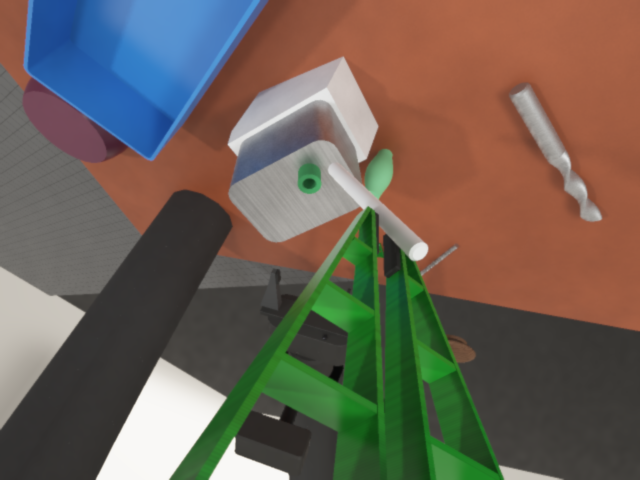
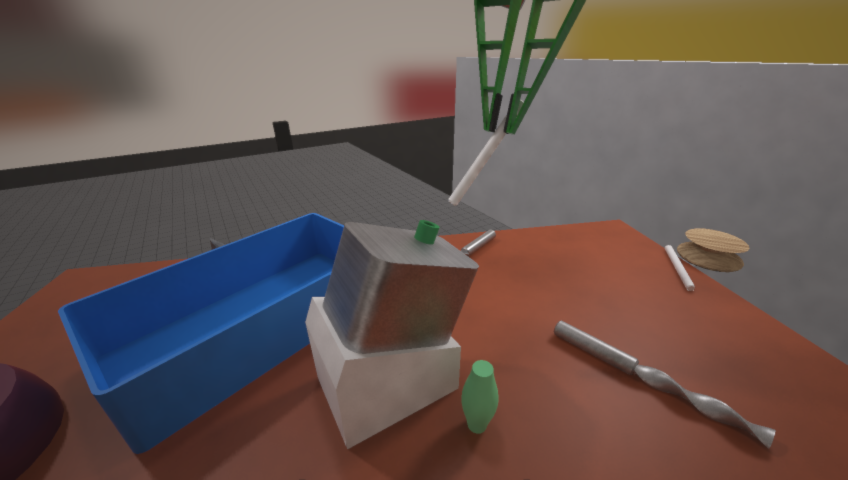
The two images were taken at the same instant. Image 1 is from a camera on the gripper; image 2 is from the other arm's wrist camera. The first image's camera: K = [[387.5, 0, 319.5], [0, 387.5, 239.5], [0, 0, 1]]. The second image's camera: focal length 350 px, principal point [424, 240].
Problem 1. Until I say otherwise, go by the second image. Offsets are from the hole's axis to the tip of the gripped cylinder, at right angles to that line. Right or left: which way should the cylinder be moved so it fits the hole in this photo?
left
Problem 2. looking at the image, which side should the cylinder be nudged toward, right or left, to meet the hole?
left
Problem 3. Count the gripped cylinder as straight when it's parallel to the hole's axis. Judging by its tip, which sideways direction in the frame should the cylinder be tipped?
Right
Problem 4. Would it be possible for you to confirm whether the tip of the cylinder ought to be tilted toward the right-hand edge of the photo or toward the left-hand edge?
It ought to be tilted toward the right-hand edge.
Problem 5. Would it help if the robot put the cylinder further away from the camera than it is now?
No
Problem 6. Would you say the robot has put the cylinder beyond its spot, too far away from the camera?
Yes
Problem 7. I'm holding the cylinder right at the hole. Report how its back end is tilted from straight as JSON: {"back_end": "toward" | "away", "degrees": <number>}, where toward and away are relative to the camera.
{"back_end": "away", "degrees": 14}
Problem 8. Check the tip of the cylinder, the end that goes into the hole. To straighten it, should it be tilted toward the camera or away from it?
Away from it
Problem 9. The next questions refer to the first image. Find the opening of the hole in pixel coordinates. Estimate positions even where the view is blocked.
[309, 184]
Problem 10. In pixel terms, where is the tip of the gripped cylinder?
[334, 168]
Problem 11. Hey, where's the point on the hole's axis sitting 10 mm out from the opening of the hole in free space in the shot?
[309, 195]
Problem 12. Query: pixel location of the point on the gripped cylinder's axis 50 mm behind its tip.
[382, 216]
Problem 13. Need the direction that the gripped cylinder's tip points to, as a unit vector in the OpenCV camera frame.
[-0.32, -0.49, 0.81]
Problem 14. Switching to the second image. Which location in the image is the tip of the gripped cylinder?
[451, 203]
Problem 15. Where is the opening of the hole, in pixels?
[429, 223]
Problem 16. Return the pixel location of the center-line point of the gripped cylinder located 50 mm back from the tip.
[497, 136]
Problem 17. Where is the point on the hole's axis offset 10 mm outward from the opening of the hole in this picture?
[435, 207]
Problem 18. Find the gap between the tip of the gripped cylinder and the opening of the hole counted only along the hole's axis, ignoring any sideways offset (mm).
12.7 mm
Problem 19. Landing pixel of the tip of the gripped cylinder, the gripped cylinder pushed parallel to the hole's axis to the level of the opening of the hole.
[445, 222]
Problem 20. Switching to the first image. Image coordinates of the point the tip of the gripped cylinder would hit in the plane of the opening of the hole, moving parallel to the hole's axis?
[332, 154]
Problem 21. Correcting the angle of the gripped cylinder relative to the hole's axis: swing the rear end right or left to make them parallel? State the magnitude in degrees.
left, 18°
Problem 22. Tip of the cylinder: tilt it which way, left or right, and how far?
18° to the right
